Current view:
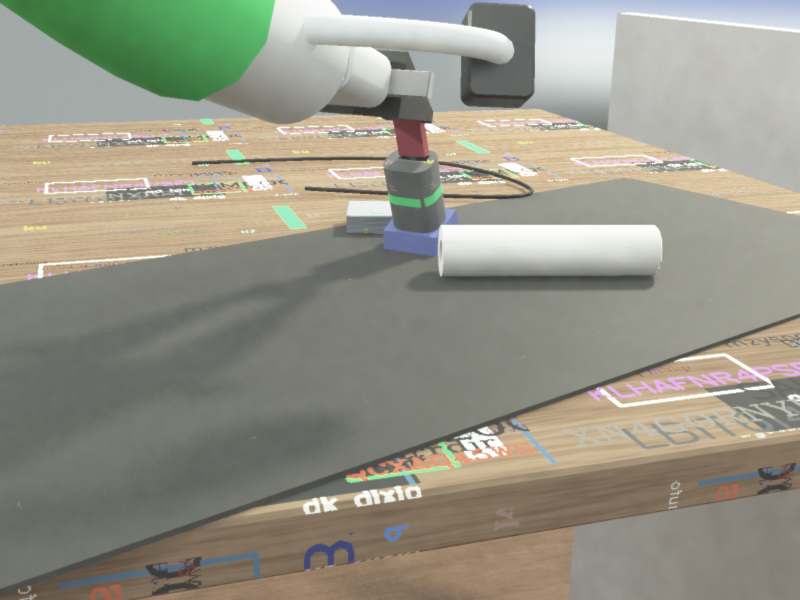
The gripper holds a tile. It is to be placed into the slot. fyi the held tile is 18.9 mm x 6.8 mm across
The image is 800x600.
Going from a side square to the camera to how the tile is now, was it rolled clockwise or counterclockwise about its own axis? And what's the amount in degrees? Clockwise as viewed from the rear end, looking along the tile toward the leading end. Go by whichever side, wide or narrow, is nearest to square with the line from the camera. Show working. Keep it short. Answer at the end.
Across its leading end, its midline runs from (401, 153) to (427, 155)
Square to the camera, that would run from (399, 156) to (428, 151)
So it's rolled about 28° clockwise
So: clockwise, 28 deg
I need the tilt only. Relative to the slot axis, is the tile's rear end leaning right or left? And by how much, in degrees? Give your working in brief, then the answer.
Leading end at (414, 154)
20 mm back along its center line: (409, 126)
If it were straight, that would be at (409, 127)
The difference has a component of 0.1 px left
At about 1.55 px/mm, that's 0.1 / 1.55 = 0.1 mm
Its rear end leans asin(0.1 / 20) = 0° that way
So: 0 deg
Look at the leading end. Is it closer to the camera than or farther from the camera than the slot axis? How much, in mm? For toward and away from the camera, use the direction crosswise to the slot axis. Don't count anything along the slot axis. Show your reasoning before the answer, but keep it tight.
Leading end at (414, 154), slot at (414, 157)
Gap along the axis ≈ 3.2 mm
Pushed straight in, it lands at (414, 158)
Its miss has a component of 1.3 px closer to the camera
Scale that way ≈ 0.76 px/mm
Offset = 1.3 / 0.76 = 1.7 mm
So: closer, 1.7 mm
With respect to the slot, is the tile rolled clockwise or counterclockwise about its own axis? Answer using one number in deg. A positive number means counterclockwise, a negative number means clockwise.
1
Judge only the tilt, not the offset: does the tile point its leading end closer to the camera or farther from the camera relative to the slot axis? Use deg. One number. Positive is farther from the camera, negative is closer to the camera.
-2
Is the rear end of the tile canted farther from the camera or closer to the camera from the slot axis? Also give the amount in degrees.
farther, 2 deg
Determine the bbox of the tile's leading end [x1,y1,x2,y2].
[398, 150, 429, 157]
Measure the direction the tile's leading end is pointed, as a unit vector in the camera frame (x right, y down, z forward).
[0.15, 0.80, 0.58]
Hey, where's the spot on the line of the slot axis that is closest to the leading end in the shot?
(413, 152)
